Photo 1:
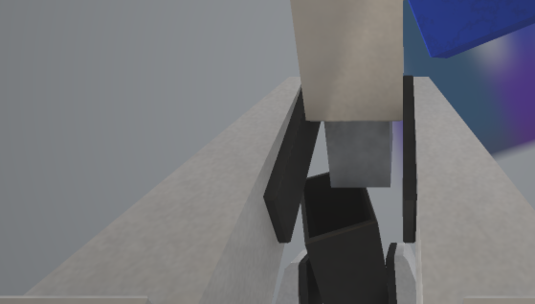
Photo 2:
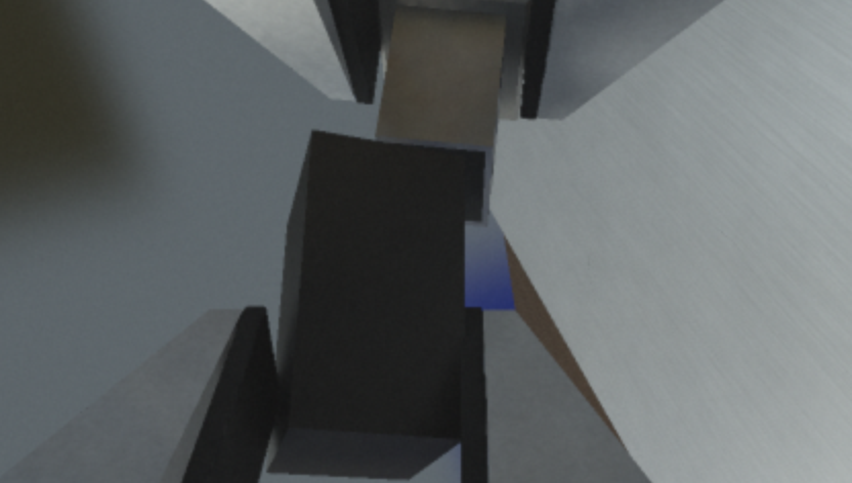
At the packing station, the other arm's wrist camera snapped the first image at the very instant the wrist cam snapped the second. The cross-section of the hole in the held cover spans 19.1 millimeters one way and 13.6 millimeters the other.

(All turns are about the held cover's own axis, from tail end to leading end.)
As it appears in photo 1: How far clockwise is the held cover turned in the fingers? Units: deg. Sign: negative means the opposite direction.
-17
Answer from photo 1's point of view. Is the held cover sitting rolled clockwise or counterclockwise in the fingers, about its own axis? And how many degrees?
Counterclockwise, 17°
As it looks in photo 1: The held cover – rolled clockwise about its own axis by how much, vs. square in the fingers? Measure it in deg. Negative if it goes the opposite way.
-17
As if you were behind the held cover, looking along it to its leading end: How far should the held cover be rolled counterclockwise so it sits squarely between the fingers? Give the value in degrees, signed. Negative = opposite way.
17
